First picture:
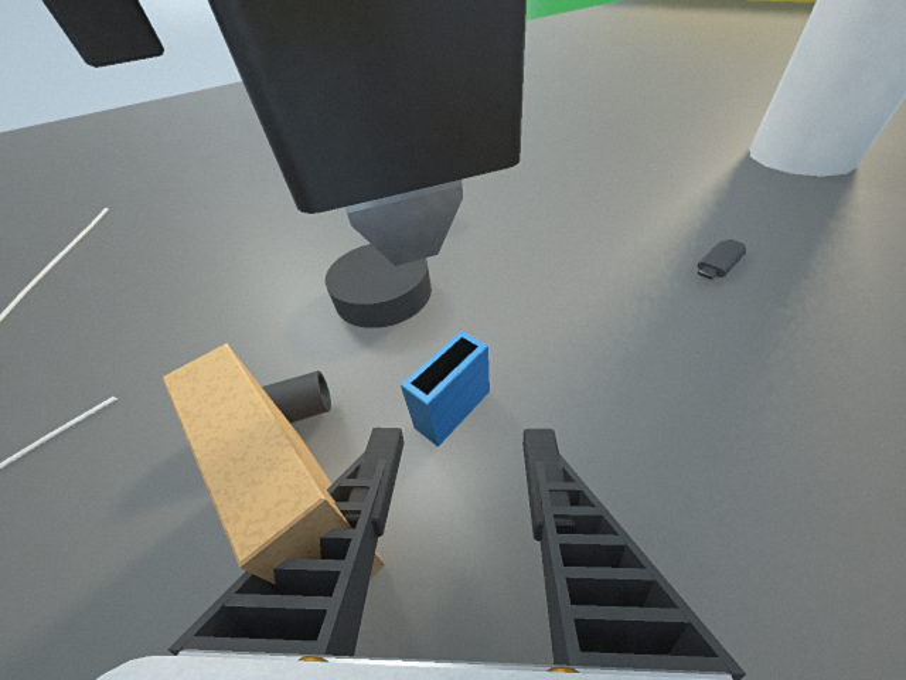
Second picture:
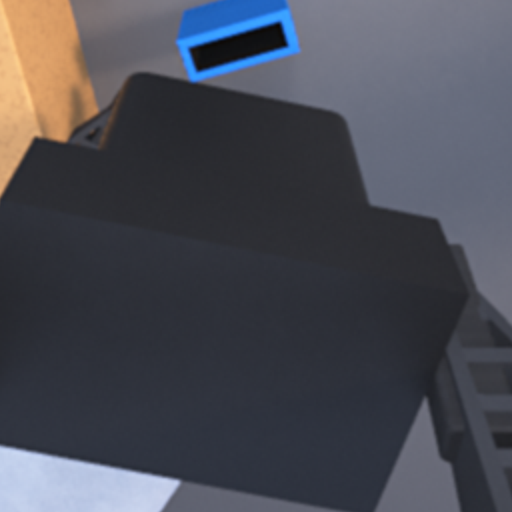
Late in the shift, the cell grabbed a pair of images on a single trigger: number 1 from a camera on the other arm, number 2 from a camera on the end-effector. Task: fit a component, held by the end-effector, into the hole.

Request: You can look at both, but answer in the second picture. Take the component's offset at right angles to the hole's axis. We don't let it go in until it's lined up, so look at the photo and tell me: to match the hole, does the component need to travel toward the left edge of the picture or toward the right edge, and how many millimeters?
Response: Toward the right edge, 4 mm
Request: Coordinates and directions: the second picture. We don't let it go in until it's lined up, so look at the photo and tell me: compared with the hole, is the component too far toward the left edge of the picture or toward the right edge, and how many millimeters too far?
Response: Toward the left edge, 4 mm
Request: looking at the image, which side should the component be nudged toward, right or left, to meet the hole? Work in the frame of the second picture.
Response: right
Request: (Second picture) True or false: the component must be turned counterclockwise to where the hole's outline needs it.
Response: True
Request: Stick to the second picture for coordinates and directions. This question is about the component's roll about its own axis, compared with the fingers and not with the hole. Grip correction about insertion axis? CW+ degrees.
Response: -13.2°
